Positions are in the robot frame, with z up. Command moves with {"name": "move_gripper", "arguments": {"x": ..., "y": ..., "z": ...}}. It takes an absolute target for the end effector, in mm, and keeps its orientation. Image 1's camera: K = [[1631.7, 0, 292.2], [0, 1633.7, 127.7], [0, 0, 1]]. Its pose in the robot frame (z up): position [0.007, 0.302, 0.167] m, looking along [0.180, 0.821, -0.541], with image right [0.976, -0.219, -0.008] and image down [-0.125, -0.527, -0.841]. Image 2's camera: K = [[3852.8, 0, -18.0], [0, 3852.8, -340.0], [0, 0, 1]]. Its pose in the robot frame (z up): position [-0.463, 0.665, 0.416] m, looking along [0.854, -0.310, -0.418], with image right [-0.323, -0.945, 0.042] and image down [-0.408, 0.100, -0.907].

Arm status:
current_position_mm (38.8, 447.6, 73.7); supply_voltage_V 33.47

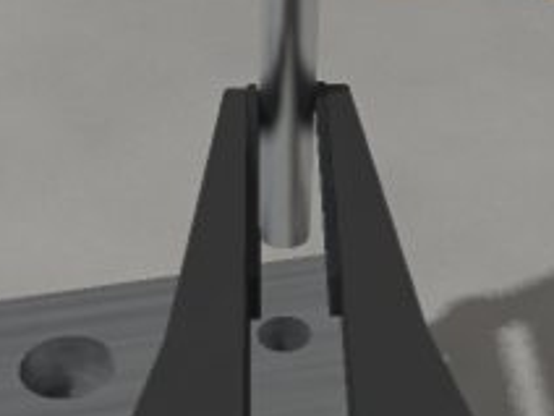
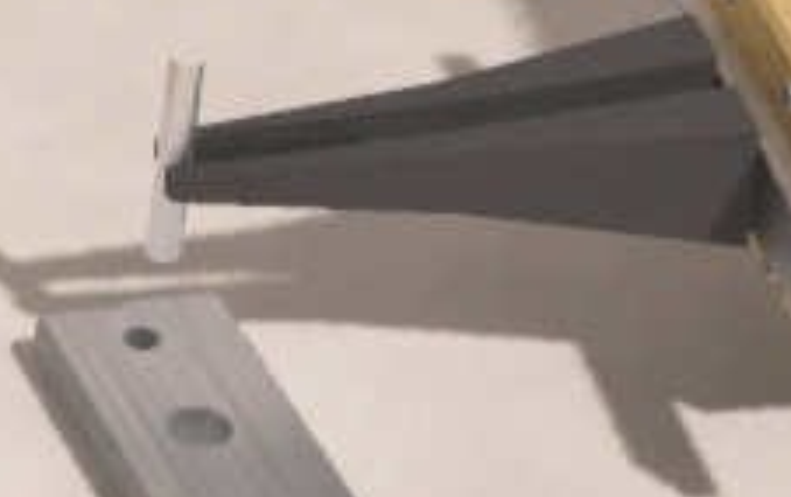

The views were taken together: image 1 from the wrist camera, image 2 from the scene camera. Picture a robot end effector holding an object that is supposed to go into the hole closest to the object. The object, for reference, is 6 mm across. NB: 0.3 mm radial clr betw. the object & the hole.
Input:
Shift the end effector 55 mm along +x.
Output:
{"name": "move_gripper", "arguments": {"x": 93.8, "y": 447.6, "z": 73.7}}

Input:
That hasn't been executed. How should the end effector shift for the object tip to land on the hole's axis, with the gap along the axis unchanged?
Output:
{"name": "move_gripper", "arguments": {"x": 39.3, "y": 450.2, "z": 73.7}}
